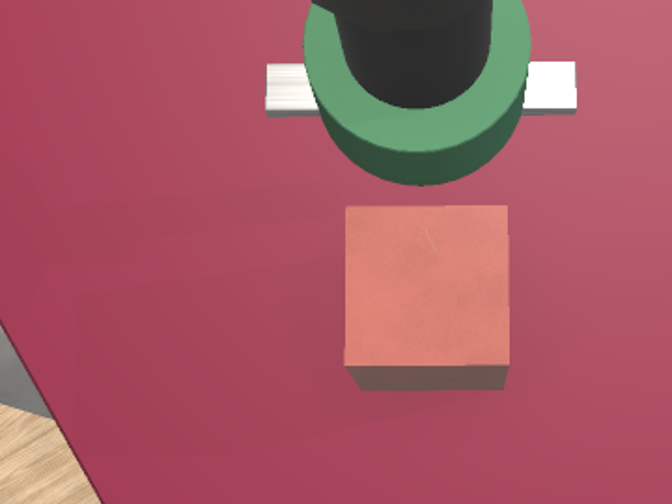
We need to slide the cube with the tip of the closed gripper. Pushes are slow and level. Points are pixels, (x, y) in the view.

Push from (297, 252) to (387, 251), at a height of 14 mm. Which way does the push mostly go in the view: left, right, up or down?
right

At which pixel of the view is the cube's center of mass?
(429, 304)

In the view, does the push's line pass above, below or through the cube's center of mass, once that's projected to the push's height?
Above it

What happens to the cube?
It slides, and turns clockwise by about 20° (seen from above).
